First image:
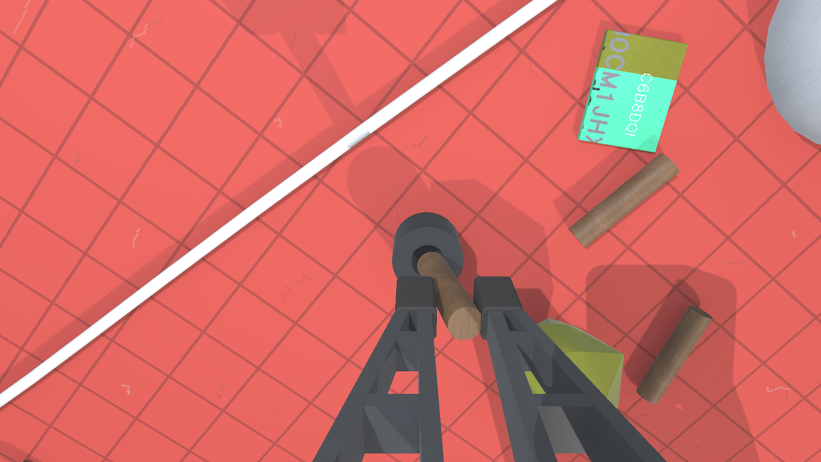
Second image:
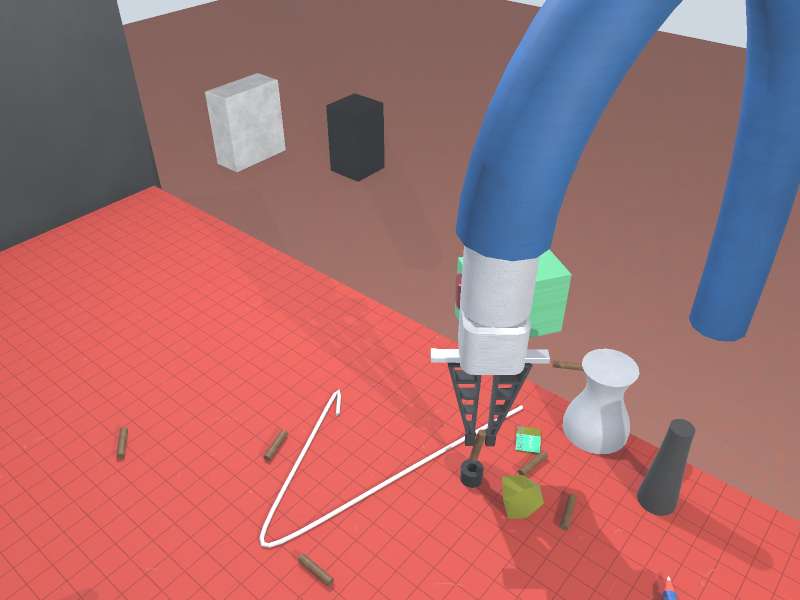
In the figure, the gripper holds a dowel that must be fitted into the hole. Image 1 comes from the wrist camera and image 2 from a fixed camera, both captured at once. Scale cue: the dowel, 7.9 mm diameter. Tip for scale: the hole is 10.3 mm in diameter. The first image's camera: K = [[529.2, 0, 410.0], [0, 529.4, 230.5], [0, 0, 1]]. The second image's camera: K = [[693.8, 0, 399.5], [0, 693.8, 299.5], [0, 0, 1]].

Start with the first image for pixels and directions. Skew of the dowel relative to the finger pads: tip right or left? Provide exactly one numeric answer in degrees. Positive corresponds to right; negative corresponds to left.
-9.9
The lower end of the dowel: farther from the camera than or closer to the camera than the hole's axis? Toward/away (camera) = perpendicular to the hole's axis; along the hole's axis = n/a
Closer
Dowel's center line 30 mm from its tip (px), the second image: (481,436)
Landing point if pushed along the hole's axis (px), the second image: (472,465)
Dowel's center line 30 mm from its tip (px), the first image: (458,312)
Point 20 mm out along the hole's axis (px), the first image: (430,288)
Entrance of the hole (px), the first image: (427,261)
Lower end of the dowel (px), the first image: (431,265)
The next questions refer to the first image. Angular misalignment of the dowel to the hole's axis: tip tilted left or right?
Left
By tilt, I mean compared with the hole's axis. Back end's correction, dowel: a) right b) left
b
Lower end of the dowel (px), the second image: (473,458)
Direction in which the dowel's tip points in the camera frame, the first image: [-0.17, -0.29, 0.94]
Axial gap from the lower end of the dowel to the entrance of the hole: 10.5 mm
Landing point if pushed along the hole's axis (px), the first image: (429,252)
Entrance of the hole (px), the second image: (472,467)
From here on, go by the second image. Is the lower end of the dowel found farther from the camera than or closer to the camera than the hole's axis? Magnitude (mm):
Farther, 2.9 mm
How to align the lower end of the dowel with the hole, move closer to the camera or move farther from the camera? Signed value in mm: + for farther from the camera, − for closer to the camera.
-2.9
